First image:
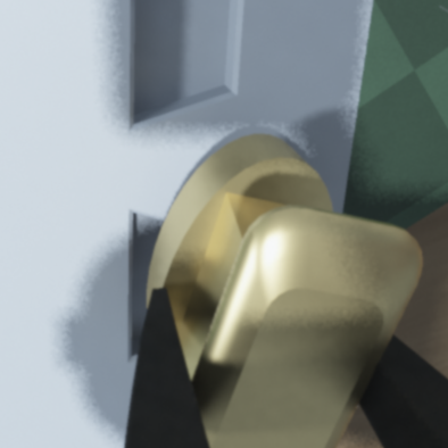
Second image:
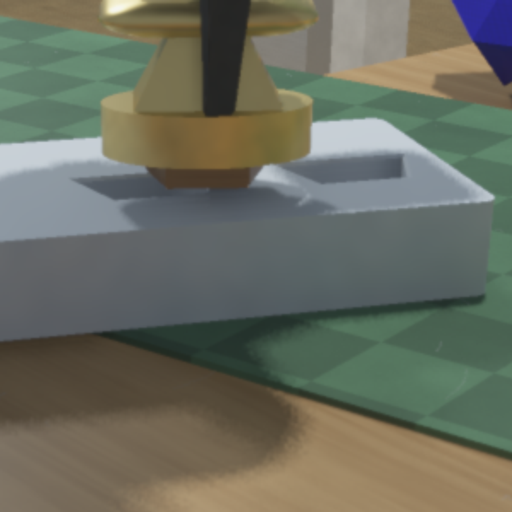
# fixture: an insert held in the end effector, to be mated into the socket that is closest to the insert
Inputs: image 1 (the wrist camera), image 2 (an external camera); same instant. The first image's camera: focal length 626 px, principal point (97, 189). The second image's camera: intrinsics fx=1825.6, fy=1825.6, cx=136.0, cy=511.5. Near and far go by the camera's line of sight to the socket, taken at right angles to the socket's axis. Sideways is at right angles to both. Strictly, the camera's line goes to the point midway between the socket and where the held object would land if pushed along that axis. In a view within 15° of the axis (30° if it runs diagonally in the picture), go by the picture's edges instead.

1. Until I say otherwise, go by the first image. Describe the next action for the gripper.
Twist the insert 14° counterclockwise, as seen from its back end. Shift the insert 12 mm left and 10 mm away from the camera. Then guide it straight in.
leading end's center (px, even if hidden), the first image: (216, 243)
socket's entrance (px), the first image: (175, 288)
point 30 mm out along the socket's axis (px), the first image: (197, 368)
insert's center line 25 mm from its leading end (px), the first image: (245, 303)
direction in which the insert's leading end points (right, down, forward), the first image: [-0.04, -0.38, 0.92]
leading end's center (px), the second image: (206, 179)
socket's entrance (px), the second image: (151, 184)
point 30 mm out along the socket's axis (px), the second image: (152, 78)
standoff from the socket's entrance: 3 mm
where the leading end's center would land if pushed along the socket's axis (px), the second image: (205, 189)
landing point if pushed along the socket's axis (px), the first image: (214, 237)
